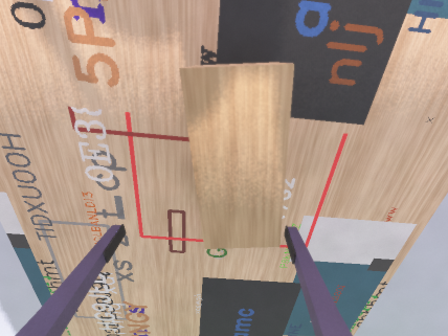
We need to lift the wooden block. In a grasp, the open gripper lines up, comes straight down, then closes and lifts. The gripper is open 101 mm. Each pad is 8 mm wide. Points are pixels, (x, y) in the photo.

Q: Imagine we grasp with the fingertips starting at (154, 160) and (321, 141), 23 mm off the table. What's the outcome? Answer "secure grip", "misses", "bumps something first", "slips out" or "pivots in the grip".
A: secure grip
